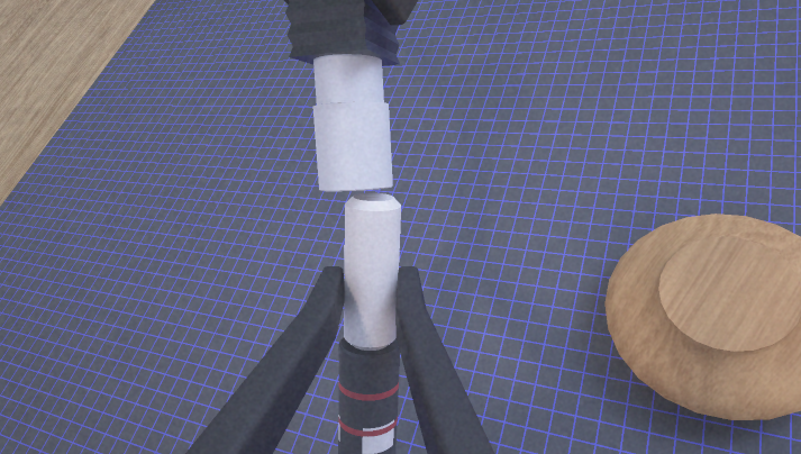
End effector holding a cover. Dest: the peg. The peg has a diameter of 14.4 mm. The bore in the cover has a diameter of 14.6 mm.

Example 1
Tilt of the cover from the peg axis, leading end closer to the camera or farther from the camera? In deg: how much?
Closer, 8 degrees
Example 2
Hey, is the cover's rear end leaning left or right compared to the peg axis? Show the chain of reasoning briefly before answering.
Leading end at (356, 188)
30 mm back along its center line: (348, 66)
If it were straight, that would be at (358, 65)
The difference has a component of 10.0 px left
At about 4.14 px/mm, that's 10.0 / 4.14 = 2.4 mm
Its rear end leans asin(2.4 / 30) = 5° that way, so its leading end points right
=> Left
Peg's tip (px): (373, 196)
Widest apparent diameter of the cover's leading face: 74 px
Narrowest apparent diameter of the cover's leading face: 4 px
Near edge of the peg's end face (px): (373, 201)
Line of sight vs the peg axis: 78 degrees
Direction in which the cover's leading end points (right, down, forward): [0.04, 0.98, 0.17]
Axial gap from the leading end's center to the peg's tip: 1.6 mm
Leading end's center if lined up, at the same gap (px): (373, 190)
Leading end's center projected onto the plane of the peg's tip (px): (356, 194)
